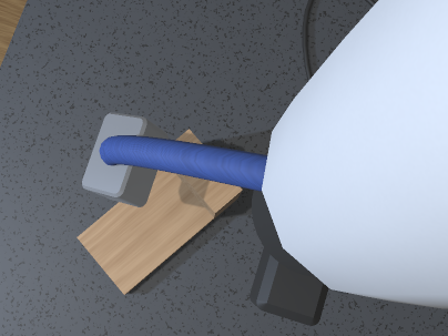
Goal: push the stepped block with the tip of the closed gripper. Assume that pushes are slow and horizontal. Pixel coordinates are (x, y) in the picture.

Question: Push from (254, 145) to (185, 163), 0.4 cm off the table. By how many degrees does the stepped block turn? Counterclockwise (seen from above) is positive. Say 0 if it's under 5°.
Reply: 20

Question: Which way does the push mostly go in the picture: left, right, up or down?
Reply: left
